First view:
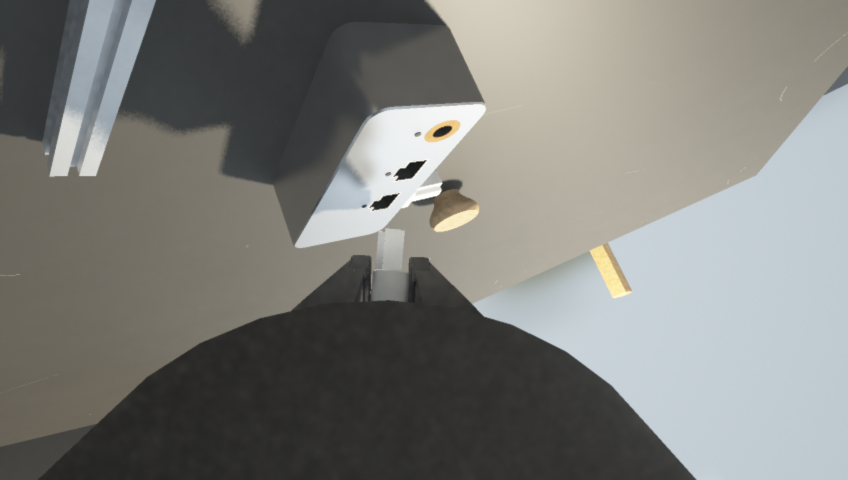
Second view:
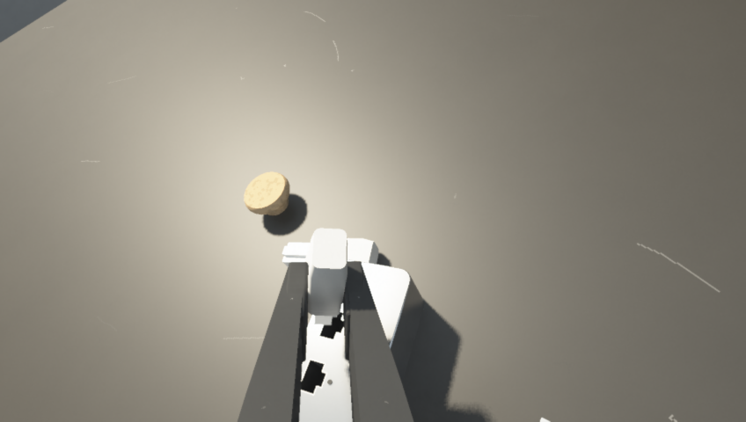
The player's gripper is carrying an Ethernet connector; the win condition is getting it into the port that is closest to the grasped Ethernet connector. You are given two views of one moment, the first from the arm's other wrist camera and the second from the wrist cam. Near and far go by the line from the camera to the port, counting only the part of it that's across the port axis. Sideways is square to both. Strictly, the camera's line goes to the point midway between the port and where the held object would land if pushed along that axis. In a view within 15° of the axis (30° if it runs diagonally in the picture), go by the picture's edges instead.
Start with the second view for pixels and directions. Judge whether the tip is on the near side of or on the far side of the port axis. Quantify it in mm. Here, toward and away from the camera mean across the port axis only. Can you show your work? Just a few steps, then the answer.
The second view: tip at (323, 311), port at (331, 324)
The first view: tip at (394, 234), port at (385, 202)
Let g be the gap along the axis, d the offset away from the second view's camera, and s the offset downward in the second view
s ≈ -1.5 mm
In the second view it looks 6.1 mm out along the axis: 0.51 g + 0.86 d + 0.01 s = 6.1
In the first view it looks 11.7 mm out along the axis: 0.94 g + 0.28 d - 0.19 s = 11.7
Solving: g = 12.2 mm, d = -0.1 mm
=> 0.1 mm to the near side
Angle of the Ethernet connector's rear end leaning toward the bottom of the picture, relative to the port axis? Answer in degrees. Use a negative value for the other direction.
-18
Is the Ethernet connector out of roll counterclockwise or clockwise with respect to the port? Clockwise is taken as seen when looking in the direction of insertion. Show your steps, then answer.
Across its tip, its midline runs from (312, 310) to (334, 311)
Matched to the port, that would run from (313, 307) to (333, 315)
So it's rolled about 21° counterclockwise
=> counterclockwise
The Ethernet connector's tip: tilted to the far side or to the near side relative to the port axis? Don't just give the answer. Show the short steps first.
Tip at (323, 311)
30 mm back along its center line: (326, 276)
If it were straight, that would be at (290, 279)
The difference has a component of 19.9 px to the near side
At about 2.29 px/mm, that's 19.9 / 2.29 = 8.7 mm
Its rear end leans asin(8.7 / 30) = 17° that way, so its tip points to the far side
=> far side
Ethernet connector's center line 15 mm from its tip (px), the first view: (390, 275)
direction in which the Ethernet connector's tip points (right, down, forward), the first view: [0.06, -0.95, 0.32]
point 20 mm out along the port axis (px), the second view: (312, 306)
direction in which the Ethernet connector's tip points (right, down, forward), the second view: [-0.13, 0.58, 0.81]
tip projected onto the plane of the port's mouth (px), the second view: (334, 321)
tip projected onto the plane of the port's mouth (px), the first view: (382, 204)
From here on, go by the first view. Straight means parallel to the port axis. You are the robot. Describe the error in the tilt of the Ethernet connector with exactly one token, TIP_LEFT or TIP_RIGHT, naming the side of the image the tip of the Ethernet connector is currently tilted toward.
TIP_RIGHT
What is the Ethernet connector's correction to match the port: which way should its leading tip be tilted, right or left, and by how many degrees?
Left, 25 degrees
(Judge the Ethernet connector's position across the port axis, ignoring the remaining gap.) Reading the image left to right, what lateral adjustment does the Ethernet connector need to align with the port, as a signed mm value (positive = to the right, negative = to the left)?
+1.3 mm
